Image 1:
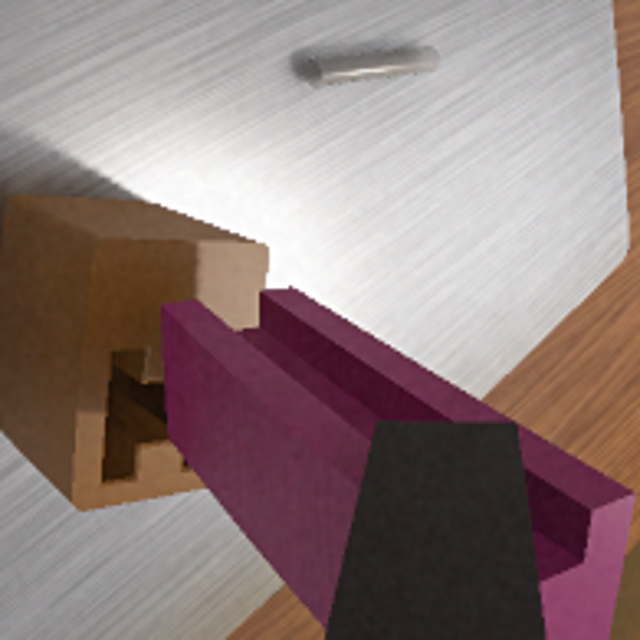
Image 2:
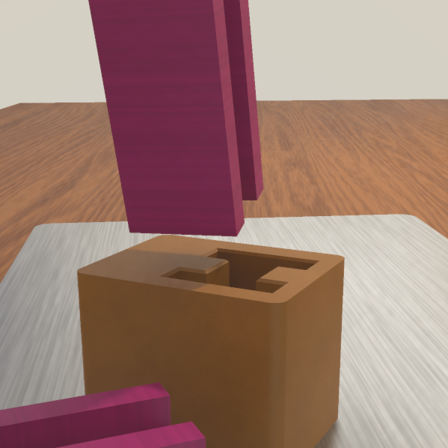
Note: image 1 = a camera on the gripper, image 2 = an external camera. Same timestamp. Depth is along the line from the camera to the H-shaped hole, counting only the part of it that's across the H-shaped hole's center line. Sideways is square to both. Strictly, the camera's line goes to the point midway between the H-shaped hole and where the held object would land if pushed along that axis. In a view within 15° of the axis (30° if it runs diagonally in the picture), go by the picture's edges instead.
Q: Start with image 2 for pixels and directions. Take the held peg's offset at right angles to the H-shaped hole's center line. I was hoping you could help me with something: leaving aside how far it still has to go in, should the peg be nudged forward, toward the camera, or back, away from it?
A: forward

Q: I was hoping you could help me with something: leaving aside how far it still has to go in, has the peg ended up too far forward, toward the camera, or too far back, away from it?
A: back

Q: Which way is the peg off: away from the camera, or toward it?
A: away

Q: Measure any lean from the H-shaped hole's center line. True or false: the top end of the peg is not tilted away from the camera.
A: True

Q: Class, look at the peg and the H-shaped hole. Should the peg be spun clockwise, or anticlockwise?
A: clockwise

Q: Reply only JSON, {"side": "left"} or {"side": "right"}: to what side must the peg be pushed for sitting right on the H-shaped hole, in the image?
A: {"side": "right"}

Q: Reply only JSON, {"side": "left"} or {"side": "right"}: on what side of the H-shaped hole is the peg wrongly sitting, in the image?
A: {"side": "left"}

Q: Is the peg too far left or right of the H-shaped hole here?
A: left

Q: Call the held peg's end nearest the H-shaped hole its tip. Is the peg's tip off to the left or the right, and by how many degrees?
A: The right, 5°

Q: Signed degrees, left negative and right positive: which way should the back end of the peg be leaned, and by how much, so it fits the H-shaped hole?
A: +5°

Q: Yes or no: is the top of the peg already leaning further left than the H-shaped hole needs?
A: yes
